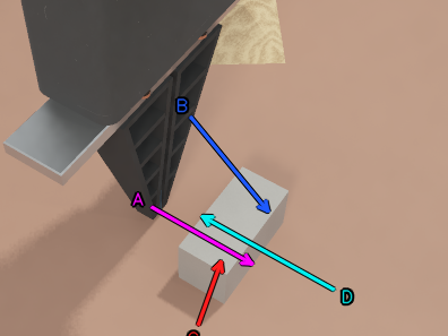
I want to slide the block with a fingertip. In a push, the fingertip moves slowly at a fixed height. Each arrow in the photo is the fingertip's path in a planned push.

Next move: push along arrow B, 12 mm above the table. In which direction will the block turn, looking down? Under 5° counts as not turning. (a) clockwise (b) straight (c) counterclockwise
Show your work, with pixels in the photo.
The push goes from (191, 117) to (267, 211).
In the photo, it goes mostly down.
The center of mass is at (233, 234).
The push's line passes right of the center of mass.
Pushing down, right of the center of mass, turns it clockwise.
Answer: a
